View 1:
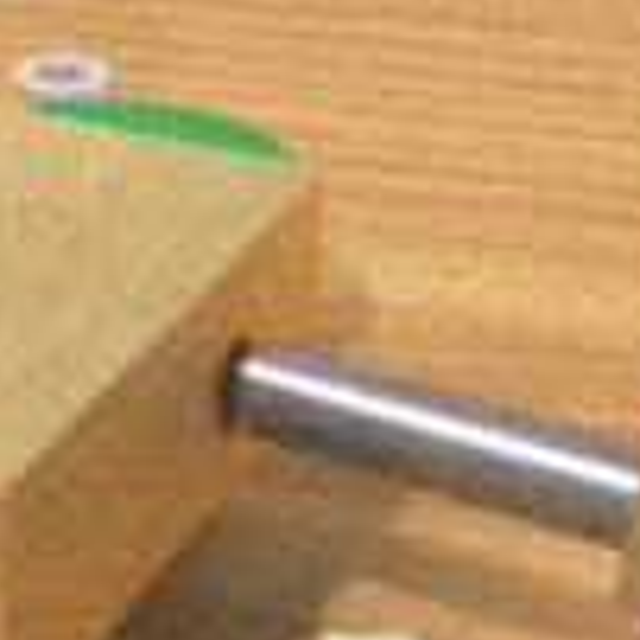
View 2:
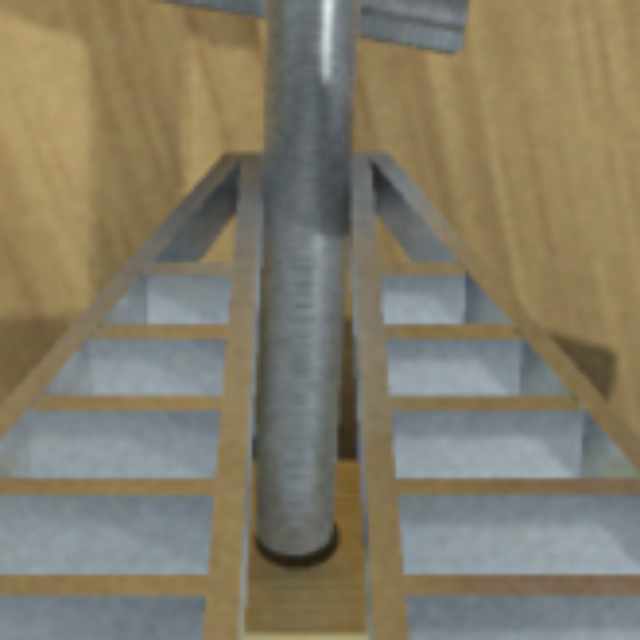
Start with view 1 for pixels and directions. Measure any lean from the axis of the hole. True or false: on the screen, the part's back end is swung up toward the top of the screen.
False

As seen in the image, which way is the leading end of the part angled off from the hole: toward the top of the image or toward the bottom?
top

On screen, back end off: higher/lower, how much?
Lower, 3°
